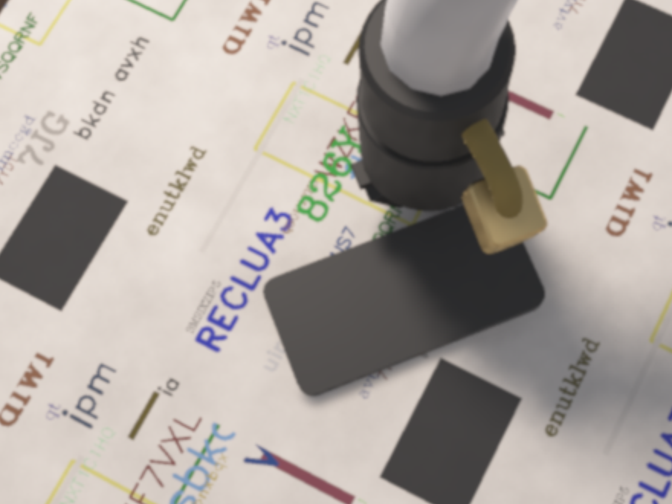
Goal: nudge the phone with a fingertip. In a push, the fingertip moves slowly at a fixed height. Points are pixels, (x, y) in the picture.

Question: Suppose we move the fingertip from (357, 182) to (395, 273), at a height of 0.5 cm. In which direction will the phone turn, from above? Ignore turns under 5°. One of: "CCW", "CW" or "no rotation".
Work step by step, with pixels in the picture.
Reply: In the picture, it goes mostly down.
The center of mass is at (403, 294).
The push's line passes through the center of mass.
Pushing down, through the center of mass, slides it with almost no turn.
Answer: no rotation
